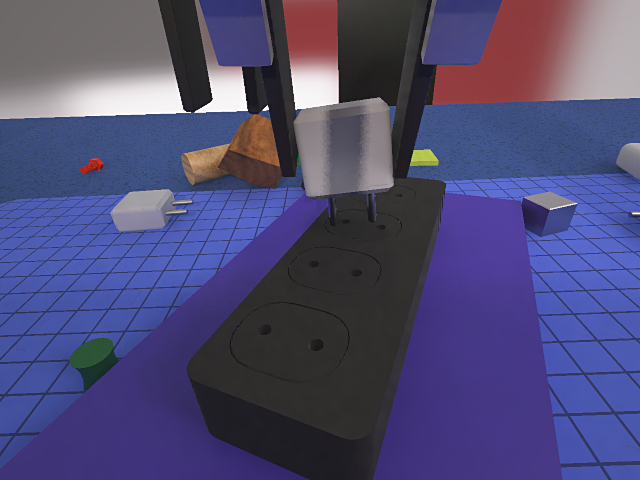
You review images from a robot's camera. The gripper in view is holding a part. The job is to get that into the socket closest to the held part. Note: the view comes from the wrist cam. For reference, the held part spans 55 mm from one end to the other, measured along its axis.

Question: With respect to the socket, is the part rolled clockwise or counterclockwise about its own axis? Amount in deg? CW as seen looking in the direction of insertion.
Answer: 19° counterclockwise
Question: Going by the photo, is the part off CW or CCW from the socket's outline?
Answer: It's off 19° CCW.
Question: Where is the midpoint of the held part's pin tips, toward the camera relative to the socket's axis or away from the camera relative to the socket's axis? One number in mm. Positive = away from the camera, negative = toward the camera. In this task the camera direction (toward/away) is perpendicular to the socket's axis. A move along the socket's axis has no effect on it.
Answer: -4.5
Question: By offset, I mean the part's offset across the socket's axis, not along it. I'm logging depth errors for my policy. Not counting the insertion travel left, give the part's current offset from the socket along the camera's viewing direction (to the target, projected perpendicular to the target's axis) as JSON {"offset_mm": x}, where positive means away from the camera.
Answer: {"offset_mm": -4.5}
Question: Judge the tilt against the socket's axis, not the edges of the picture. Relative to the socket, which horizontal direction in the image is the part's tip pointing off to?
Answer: Right
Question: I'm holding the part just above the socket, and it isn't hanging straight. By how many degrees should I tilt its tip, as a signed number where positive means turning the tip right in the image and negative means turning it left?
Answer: -6°
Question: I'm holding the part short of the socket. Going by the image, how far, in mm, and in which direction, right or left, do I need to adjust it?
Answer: 4.7 mm, right
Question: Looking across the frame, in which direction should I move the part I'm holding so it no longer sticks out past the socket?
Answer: To the right.
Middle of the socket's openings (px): (362, 224)
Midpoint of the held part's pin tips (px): (353, 222)
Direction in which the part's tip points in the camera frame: [0.15, 0.86, 0.49]
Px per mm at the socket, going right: 2.0
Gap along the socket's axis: 3.2 mm
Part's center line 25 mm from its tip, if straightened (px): (353, 174)
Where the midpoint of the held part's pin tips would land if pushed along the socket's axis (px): (353, 228)
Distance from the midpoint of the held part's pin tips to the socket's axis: 6.4 mm
